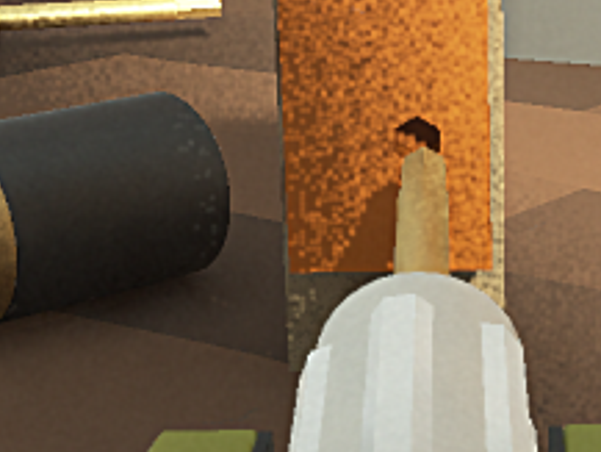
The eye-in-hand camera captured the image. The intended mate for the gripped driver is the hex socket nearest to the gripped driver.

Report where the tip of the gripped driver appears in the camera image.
[424, 168]
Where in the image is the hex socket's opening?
[417, 140]
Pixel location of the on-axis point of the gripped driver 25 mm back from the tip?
[422, 252]
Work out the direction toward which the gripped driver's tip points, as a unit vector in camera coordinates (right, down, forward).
[-0.07, -0.38, 0.92]
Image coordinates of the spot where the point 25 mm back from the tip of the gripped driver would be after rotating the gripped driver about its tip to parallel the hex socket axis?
[416, 230]
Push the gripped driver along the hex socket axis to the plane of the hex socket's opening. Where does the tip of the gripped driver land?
[427, 141]
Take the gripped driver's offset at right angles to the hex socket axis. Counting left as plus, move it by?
1 mm
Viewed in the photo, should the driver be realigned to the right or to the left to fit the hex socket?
Left
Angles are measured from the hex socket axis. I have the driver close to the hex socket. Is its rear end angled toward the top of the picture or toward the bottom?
Bottom
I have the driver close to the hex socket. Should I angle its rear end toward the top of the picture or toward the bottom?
Top
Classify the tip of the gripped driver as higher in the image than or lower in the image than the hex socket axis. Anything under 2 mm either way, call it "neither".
neither
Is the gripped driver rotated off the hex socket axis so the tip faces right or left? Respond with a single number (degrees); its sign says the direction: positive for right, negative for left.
-1
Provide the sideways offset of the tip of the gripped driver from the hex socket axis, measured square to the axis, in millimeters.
1 mm
